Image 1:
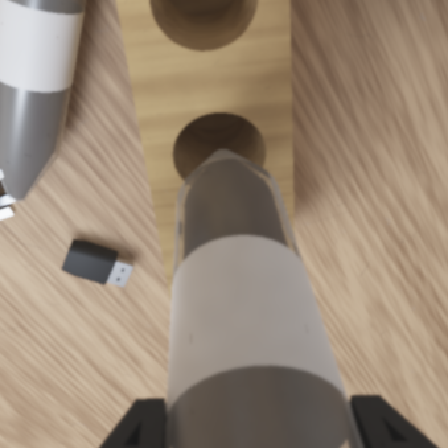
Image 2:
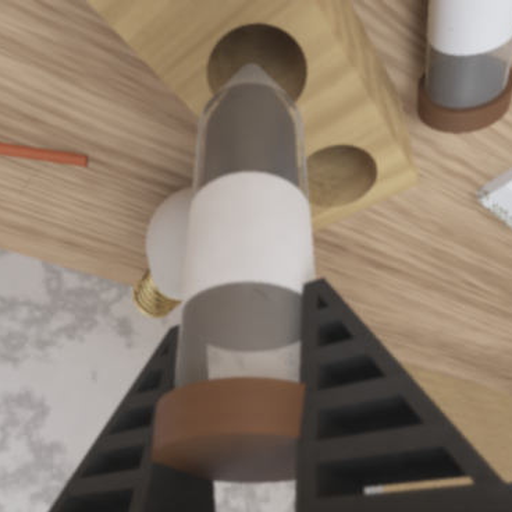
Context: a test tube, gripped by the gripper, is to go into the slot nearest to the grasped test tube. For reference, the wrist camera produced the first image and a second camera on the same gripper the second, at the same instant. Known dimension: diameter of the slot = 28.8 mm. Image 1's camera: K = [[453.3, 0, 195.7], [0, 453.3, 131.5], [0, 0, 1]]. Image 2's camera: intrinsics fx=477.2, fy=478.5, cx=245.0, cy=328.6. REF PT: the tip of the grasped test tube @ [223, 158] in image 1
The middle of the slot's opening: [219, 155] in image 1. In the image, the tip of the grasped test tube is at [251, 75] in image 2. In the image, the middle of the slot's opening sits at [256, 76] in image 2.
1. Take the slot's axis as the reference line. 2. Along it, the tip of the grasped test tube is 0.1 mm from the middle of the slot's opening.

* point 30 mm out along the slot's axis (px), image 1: [226, 213]
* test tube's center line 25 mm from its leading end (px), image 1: [229, 205]
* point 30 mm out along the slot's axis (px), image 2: [256, 147]
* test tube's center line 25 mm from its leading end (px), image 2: [250, 133]
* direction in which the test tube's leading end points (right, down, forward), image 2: [0.01, -0.87, 0.50]
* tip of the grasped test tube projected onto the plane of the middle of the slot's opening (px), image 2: [251, 74]
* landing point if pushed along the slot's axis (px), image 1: [223, 158]
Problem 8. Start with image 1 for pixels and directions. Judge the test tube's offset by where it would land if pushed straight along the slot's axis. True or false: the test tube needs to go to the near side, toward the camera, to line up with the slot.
True
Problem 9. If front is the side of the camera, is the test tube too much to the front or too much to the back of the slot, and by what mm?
Too much to the back, 1.3 mm.
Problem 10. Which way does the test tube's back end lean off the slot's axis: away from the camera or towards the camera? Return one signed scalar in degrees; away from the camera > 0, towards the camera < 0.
0.0
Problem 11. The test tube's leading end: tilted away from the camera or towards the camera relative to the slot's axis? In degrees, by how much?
0.0°
